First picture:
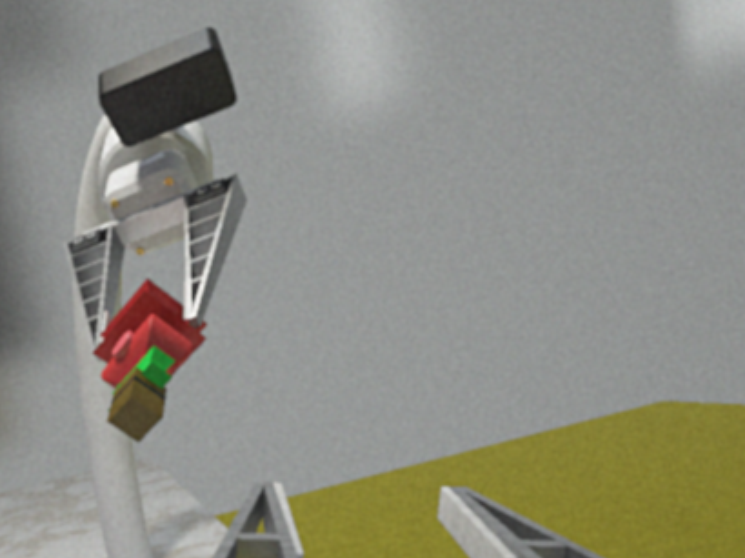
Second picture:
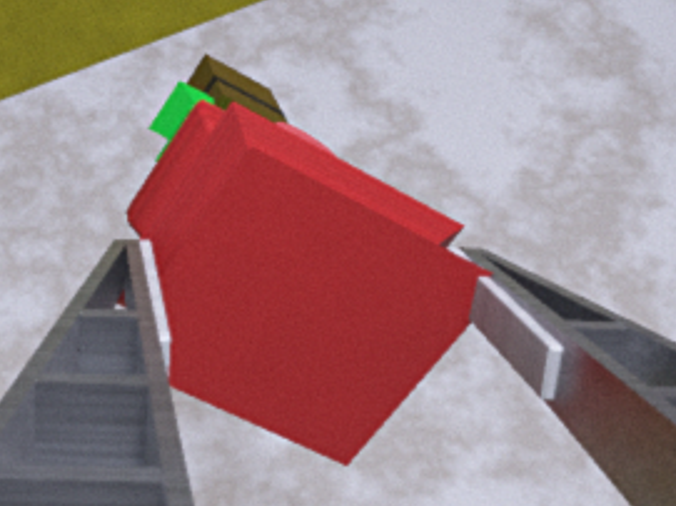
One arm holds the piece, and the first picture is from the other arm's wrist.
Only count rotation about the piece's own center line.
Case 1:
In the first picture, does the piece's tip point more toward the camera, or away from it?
toward

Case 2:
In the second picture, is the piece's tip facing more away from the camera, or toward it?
away

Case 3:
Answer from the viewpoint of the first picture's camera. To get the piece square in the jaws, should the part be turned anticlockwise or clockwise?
clockwise
